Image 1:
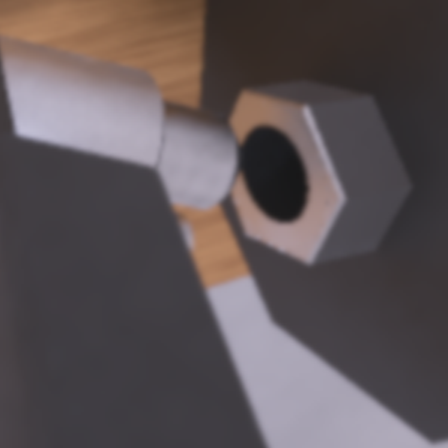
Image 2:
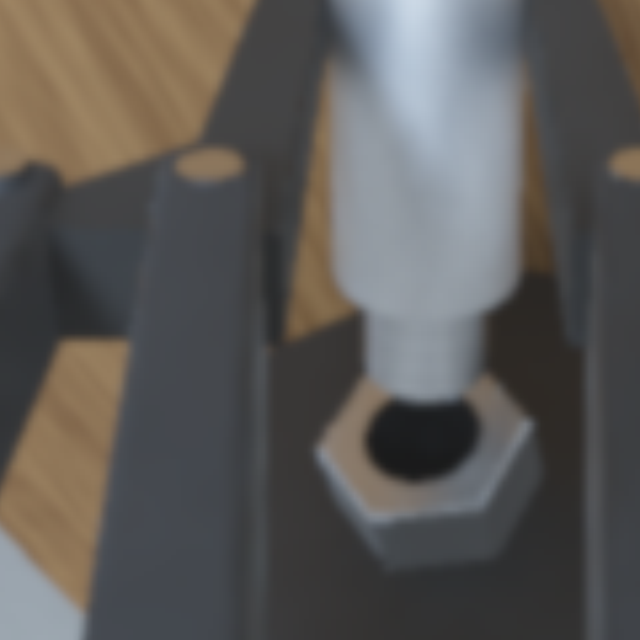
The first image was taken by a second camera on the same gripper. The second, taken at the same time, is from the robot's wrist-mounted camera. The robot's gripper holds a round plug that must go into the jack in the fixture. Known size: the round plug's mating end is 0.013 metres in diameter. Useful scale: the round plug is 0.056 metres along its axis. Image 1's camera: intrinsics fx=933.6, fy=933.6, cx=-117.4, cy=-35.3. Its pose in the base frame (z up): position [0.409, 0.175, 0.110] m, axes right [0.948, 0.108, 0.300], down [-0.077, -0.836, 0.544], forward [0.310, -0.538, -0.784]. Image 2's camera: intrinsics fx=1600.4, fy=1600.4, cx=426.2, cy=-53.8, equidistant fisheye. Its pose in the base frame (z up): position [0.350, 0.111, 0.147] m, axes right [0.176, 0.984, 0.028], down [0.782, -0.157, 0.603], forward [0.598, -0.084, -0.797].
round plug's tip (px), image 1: (222, 163)
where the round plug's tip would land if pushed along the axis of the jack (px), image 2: (439, 421)
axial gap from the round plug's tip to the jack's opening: 8.0 mm
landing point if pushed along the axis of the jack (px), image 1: (270, 155)
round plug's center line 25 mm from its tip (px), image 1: (49, 122)
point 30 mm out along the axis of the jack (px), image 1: (81, 208)
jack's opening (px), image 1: (273, 173)
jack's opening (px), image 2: (422, 434)
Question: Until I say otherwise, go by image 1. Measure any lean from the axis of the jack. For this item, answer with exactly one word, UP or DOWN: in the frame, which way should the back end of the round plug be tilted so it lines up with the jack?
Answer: DOWN
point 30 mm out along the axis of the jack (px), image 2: (368, 263)
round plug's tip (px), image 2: (426, 379)
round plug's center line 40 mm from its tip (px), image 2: (426, 42)
